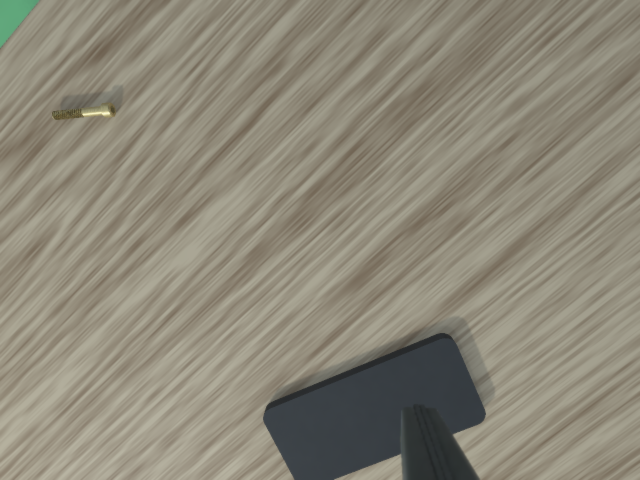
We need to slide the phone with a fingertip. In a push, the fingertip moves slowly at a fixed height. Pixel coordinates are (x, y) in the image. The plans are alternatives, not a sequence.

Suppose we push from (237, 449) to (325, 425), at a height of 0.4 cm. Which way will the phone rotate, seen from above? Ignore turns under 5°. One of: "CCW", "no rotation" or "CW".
no rotation

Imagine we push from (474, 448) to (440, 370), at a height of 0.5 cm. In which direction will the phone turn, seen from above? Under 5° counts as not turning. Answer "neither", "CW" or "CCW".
CCW

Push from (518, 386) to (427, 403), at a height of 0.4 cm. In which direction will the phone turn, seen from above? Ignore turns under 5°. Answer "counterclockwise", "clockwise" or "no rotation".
no rotation

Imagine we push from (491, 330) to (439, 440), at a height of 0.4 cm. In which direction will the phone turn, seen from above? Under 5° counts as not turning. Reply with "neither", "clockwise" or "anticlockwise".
clockwise

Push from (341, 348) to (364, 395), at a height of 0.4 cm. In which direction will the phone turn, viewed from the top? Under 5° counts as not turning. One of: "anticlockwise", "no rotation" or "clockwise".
no rotation

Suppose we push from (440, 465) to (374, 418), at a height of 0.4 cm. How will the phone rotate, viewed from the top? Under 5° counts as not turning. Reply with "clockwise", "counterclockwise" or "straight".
straight

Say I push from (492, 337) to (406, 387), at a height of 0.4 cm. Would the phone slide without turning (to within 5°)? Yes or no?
Yes

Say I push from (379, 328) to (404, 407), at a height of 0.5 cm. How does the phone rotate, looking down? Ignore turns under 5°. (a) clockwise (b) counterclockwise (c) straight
a
